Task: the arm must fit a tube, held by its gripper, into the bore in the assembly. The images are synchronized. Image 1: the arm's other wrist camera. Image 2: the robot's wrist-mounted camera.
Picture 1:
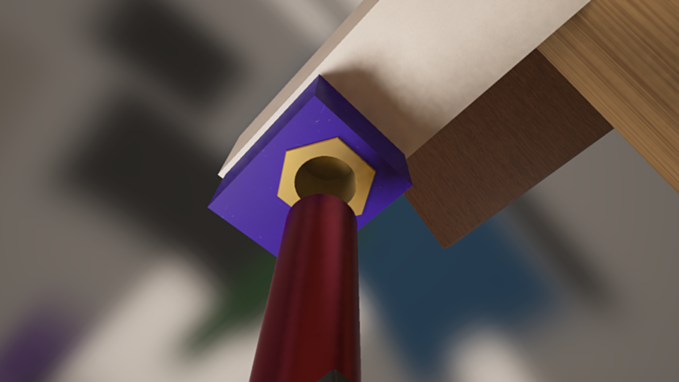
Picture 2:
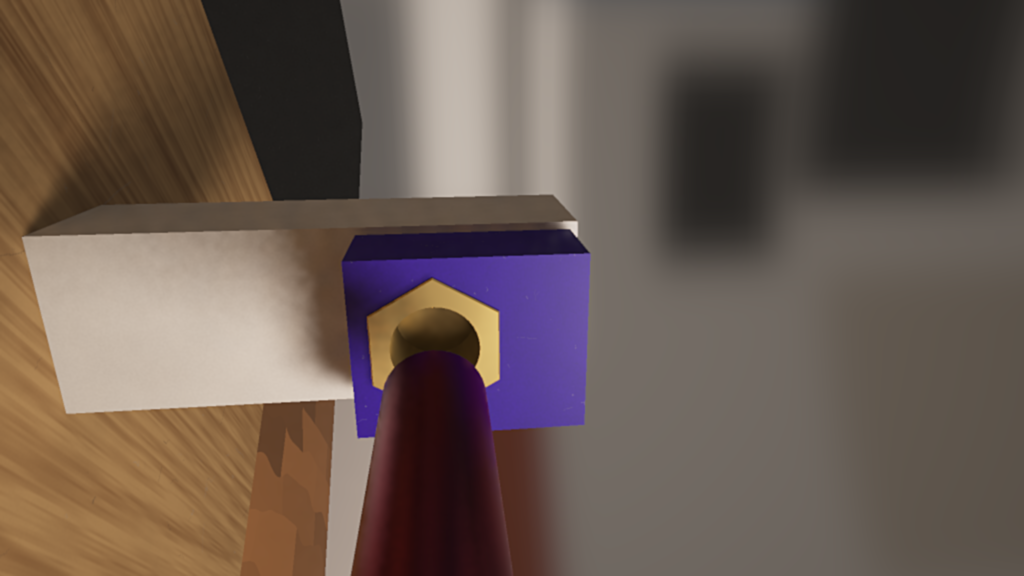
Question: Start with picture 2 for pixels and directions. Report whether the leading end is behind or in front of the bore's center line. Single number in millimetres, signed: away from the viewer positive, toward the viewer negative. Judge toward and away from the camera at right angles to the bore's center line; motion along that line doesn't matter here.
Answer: 0.0

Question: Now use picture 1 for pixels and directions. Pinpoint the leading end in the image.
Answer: (321, 224)

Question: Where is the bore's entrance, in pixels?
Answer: (325, 184)

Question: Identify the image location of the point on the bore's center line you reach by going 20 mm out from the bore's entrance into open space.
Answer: (322, 210)

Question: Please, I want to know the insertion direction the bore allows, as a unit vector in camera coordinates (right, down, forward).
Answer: [0.02, -0.50, 0.86]

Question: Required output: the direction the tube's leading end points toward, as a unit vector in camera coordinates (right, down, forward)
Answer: [0.02, -0.50, 0.86]

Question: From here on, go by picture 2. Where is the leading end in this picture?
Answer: (434, 397)

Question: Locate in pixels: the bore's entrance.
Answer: (435, 349)

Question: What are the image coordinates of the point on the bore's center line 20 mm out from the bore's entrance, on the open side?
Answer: (434, 380)

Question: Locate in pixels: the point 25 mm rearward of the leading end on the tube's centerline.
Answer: (434, 454)

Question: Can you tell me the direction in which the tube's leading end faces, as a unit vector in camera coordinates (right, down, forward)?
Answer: [-0.11, -0.32, 0.94]

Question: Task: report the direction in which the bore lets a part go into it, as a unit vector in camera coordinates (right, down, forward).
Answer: [-0.11, -0.32, 0.94]

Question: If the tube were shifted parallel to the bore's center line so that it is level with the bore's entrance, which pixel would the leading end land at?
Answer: (435, 349)

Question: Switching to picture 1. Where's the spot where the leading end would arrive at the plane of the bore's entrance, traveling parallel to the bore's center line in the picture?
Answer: (325, 184)
